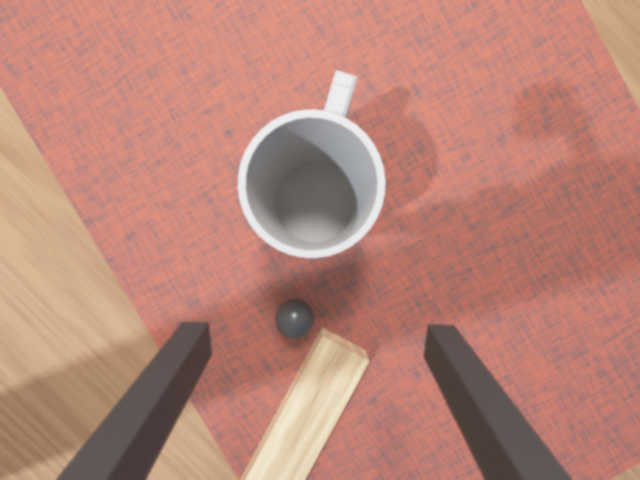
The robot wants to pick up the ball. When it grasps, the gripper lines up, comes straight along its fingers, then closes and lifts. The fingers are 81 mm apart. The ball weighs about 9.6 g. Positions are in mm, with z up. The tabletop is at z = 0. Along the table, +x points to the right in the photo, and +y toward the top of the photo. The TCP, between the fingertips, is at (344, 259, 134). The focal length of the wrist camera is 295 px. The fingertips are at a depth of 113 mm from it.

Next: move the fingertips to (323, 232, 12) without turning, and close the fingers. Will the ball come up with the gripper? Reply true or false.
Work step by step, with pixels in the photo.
Open fingertips: (242, 314) and (343, 315)
Their height above the table: 12 mm
Way in: clear.
The fingers overlap it by 20 mm from their tips.
Width at the pads: 30 mm
Once gripped, the pads press on it head-on.
Weight: about 9.6 g
Center of mass: (294, 318)
The pads can hold that.
Answer: true

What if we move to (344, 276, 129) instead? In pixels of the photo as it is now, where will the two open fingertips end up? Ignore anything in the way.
(216, 288) and (420, 291)

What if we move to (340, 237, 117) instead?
(217, 371) and (400, 373)

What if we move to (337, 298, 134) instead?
(193, 234) and (408, 237)

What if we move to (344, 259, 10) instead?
(268, 280) and (369, 281)

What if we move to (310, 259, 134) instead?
(122, 336) and (335, 338)

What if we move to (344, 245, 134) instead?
(212, 371) and (423, 373)
